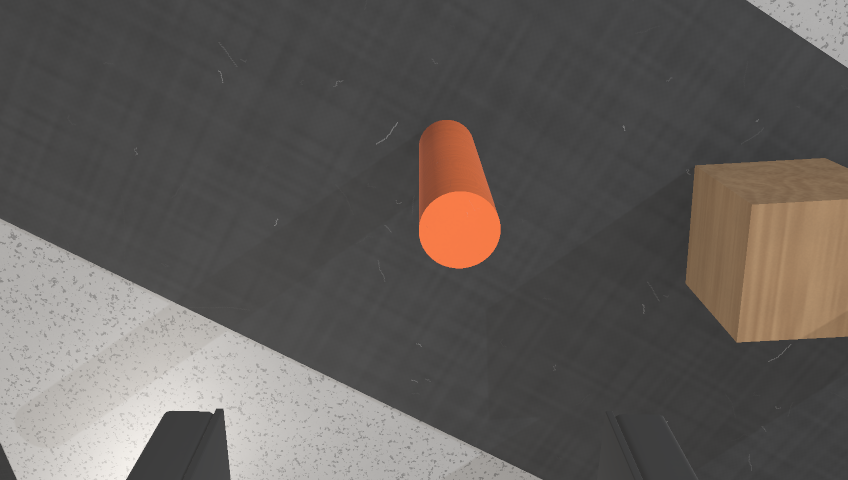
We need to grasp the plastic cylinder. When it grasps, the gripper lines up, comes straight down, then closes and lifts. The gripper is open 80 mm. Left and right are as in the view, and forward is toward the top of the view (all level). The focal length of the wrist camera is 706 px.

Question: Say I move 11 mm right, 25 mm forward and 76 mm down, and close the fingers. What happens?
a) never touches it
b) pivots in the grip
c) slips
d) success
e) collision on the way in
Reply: d

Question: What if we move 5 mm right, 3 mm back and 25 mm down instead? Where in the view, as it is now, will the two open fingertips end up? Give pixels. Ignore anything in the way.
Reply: (275, 400) and (594, 403)

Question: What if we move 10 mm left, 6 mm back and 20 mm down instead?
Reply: (211, 422) and (537, 424)
